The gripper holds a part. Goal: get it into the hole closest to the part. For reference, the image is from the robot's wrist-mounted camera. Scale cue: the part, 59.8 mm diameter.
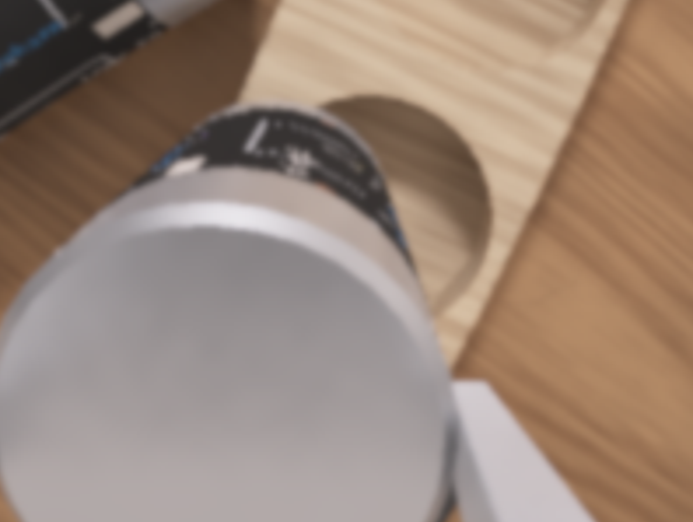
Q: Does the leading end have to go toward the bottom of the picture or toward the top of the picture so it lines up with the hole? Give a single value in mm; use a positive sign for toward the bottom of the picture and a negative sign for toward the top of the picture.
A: 1
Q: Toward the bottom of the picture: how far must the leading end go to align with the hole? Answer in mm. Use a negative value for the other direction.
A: 1
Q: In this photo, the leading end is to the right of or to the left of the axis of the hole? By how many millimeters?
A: left, 24 mm
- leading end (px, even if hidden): (273, 216)
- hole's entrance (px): (368, 219)
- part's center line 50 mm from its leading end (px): (259, 269)
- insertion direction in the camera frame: [0.08, -0.22, 0.97]
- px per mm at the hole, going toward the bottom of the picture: 3.8
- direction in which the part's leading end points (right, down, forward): [0.01, -0.23, 0.97]
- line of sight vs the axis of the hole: 12°
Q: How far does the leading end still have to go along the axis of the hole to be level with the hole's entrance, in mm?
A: Hard to tell from nearly end-on: roughly 0 to 8 mm. A look from the side would help.
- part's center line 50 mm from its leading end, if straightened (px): (242, 265)
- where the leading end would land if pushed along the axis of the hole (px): (274, 213)
